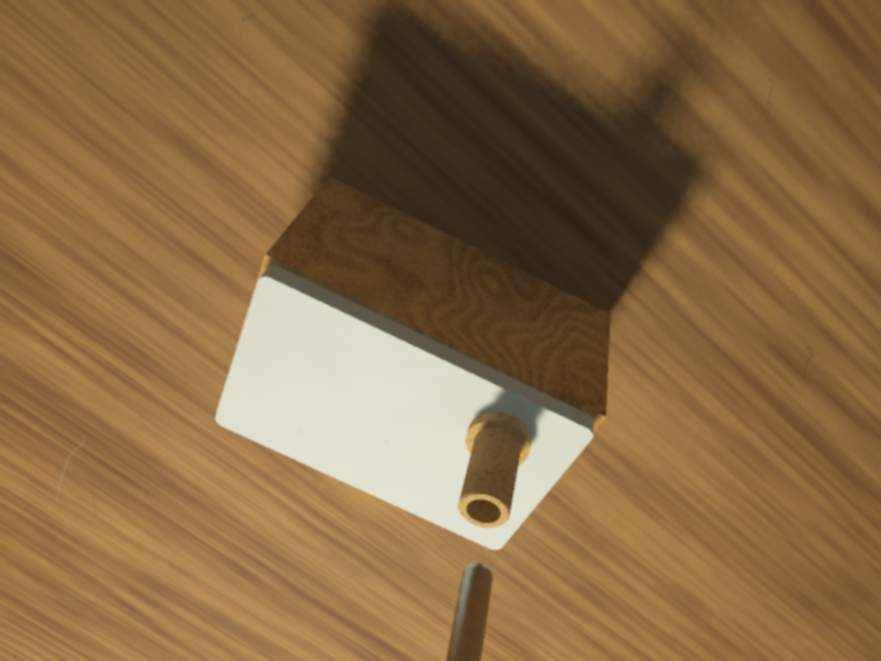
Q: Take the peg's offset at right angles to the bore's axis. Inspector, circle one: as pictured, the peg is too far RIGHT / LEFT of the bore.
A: Right

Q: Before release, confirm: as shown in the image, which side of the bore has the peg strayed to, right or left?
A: Right

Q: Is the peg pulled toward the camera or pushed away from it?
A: pulled

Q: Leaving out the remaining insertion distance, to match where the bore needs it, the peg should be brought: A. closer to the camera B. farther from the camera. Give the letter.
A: B

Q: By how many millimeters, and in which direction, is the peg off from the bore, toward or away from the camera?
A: 1 mm toward the camera

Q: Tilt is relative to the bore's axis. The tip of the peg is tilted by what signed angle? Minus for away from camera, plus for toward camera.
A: -2°
